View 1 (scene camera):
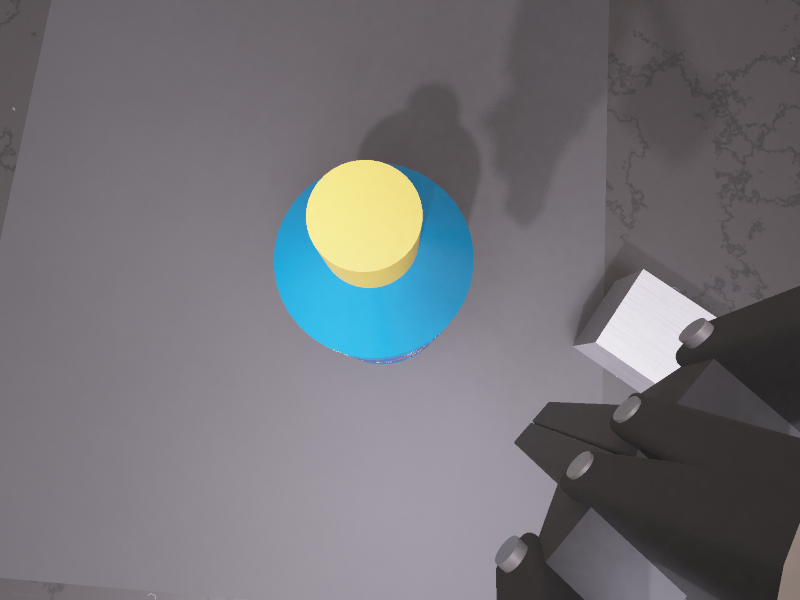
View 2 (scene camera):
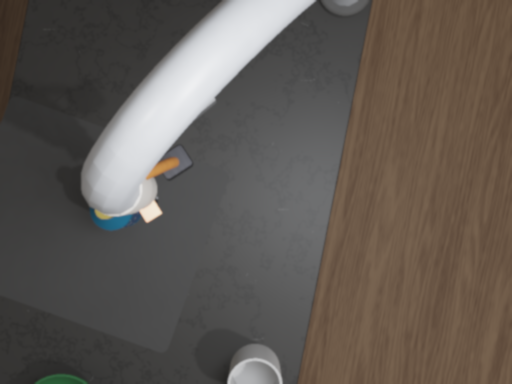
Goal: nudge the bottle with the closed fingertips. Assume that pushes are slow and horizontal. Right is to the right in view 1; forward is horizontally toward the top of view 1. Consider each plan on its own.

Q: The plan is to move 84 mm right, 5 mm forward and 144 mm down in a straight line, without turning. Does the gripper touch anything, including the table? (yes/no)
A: yes

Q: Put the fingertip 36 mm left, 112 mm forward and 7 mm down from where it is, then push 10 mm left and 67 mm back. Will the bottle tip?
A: Yes

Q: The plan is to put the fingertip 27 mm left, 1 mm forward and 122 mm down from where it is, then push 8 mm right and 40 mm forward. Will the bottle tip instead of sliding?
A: No.

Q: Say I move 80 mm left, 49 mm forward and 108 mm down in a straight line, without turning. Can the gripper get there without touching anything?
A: No

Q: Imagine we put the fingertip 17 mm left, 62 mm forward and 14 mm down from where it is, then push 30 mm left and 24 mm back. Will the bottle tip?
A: Yes

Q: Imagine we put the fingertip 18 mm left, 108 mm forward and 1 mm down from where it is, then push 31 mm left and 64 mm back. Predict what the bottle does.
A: It starts to tip over.
